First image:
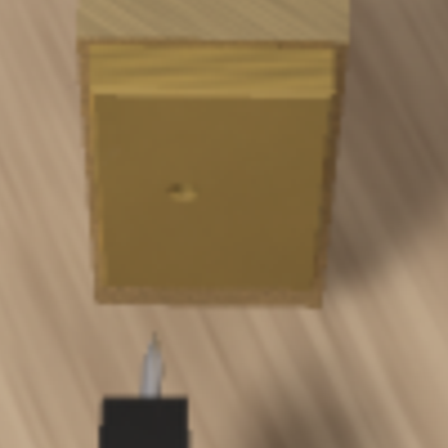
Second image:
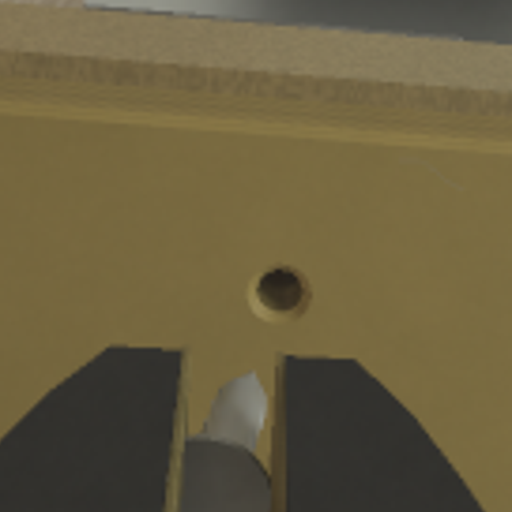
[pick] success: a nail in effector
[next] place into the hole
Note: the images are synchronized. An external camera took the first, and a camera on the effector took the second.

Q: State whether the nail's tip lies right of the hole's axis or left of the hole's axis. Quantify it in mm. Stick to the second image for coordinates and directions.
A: 1.9 mm left

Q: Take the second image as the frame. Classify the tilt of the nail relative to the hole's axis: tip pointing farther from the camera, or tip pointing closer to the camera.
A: Farther

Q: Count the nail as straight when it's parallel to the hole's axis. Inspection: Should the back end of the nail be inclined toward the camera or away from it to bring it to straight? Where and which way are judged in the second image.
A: The back end should be inclined 3° away from the camera.

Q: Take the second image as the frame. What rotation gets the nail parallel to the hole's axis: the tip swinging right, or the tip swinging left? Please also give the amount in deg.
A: 5° left

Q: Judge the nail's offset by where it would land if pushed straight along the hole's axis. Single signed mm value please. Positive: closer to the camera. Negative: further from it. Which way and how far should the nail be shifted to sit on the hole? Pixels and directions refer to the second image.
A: -5.1

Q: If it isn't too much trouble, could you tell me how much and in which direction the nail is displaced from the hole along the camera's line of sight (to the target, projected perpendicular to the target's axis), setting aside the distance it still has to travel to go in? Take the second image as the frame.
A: 5.1 mm toward the camera
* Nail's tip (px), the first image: (154, 334)
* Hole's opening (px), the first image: (182, 192)
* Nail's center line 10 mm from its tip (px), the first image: (151, 379)
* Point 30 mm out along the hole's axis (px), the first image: (179, 316)
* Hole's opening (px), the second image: (279, 294)
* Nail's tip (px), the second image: (251, 375)
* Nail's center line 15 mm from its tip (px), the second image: (227, 440)
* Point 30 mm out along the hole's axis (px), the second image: (269, 410)
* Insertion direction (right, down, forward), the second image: [-0.05, -0.44, 0.90]
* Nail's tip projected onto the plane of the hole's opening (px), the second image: (265, 249)
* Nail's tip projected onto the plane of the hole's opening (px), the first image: (158, 196)
